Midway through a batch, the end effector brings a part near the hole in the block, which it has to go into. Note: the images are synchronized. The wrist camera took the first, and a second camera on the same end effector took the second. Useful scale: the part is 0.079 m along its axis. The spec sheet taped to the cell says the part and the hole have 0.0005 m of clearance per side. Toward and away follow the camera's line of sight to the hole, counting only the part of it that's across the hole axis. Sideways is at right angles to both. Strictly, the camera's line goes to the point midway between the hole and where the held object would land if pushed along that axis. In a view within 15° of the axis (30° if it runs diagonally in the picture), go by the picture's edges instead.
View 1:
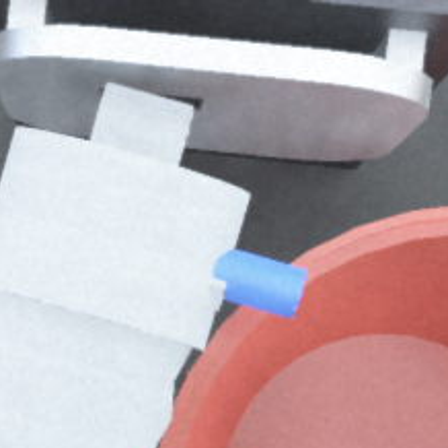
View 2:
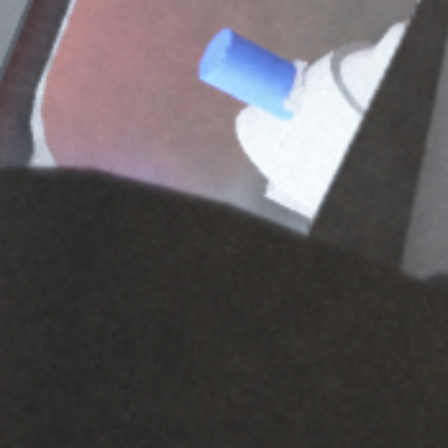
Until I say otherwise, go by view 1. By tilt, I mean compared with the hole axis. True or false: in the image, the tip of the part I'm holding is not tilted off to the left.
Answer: True

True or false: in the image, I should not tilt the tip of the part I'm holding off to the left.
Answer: False

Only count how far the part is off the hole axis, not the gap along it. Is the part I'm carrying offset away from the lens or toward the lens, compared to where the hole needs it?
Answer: It's offset toward the lens.

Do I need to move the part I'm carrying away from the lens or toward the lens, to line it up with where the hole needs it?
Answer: I need to move it away from the lens.

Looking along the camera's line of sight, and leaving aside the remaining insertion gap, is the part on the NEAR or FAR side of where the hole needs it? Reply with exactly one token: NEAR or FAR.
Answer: NEAR
